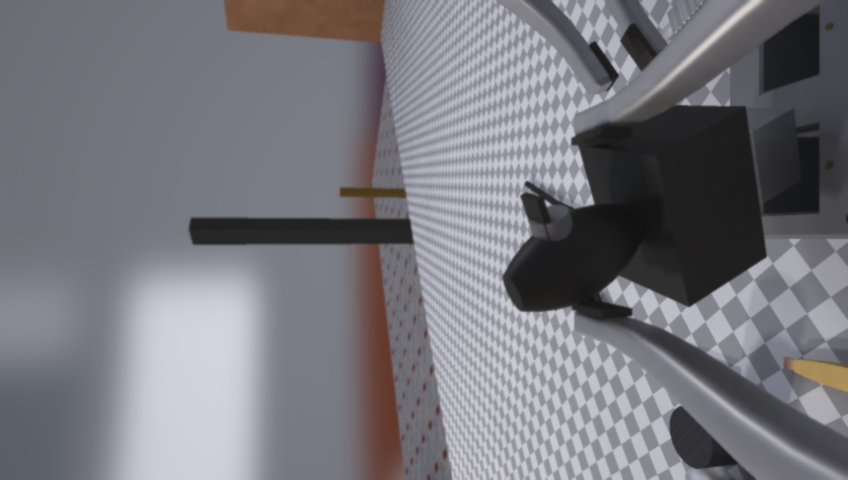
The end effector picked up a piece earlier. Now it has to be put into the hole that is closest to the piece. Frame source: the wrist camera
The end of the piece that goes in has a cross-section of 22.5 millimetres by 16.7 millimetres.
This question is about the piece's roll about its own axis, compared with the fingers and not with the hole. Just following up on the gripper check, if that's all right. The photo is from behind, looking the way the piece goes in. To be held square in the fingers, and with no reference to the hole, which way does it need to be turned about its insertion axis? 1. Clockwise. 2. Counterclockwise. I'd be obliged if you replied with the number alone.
2

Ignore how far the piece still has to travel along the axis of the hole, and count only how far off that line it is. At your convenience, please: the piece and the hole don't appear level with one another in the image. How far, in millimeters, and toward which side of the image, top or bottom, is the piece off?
Toward the top, 8.9 mm

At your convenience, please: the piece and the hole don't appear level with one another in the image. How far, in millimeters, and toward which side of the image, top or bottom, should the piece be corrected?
Toward the bottom, 8.9 mm

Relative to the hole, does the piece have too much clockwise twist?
Yes.

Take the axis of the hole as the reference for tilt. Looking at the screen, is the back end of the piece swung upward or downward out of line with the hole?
downward

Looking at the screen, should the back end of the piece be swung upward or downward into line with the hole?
upward

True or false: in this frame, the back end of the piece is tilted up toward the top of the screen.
False

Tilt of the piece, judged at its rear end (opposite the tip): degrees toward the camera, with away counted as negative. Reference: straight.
6°

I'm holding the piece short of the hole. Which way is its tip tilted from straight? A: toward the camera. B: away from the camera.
B

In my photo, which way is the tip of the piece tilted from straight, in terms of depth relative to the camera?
Away from the camera
